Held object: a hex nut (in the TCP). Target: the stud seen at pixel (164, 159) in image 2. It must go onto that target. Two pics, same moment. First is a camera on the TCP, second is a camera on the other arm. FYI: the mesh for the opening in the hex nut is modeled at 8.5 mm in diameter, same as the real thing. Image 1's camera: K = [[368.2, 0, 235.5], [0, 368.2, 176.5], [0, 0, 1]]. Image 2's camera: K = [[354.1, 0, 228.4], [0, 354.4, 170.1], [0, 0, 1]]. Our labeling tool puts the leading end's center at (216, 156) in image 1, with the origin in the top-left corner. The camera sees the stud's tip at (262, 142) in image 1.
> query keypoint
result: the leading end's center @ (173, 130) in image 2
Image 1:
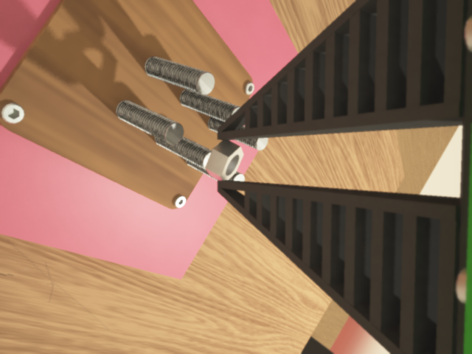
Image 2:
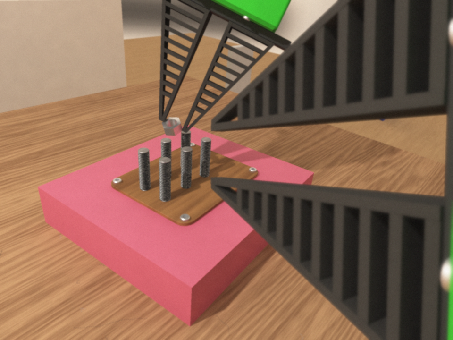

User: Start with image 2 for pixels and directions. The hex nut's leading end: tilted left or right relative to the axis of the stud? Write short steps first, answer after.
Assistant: Leading end at (173, 130)
10 mm back along its center line: (170, 119)
If it were straight, that would be at (173, 117)
The difference has a component of 3.2 px left
At about 1.41 px/mm, that's 3.2 / 1.41 = 2.3 mm
Its rear end leans asin(2.3 / 10) = 13° that way, so its leading end points right
Final answer: right
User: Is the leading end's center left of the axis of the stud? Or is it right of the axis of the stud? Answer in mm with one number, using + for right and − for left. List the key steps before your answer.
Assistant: Leading end at (173, 130), stud at (164, 159)
Gap along the axis ≈ 6.6 mm
Pushed straight on, it lands at (173, 138)
Its miss has a component of 8.5 px right
Scale that way ≈ 1.44 px/mm
Offset = 8.5 / 1.44 = 5.9 mm
Final answer: 5.9
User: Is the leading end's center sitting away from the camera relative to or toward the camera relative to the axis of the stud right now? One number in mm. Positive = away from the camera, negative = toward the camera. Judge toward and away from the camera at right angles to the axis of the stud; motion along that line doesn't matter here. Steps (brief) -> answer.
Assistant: Image 2: leading end at (173, 130), stud at (164, 159)
Image 1: leading end at (216, 156), stud at (262, 142)
Let g be the gap along the axis, d the offset away from image 2's camera, and s the offset to the right in image 2
s ≈ 5.9 mm
In image 2 it looks 21.6 mm out along the axis: 0.88 g + 0.48 d - 0.01 s = 21.6
In image 1 it looks -13.1 mm out along the axis: 0.81 g - 0.51 d - 0.28 s = -13.1
Solving: g = 6.6 mm, d = 33.0 mm
Final answer: 33.0
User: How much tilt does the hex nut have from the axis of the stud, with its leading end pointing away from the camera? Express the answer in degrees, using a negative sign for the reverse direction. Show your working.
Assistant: If it were straight, the hex nut would be seen about 66° from end-on
It's seen about 52° from end-on
Its rear end leans 66 - 52 = 14° toward the camera, so its leading end points away from the camera
Final answer: 14
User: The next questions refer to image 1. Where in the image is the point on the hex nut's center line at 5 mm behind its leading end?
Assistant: (228, 163)
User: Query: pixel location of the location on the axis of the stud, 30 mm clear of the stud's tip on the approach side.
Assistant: (321, 166)
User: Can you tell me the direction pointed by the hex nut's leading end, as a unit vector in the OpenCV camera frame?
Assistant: [-0.83, -0.47, 0.30]
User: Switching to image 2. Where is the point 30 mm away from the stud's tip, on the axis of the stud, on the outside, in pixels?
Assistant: (164, 117)
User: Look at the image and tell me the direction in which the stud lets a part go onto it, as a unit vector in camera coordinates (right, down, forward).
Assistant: [-0.08, 0.86, 0.50]
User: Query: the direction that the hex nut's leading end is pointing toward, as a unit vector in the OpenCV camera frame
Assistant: [0.11, 0.69, 0.72]
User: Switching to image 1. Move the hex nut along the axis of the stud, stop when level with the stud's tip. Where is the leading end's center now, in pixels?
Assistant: (204, 150)
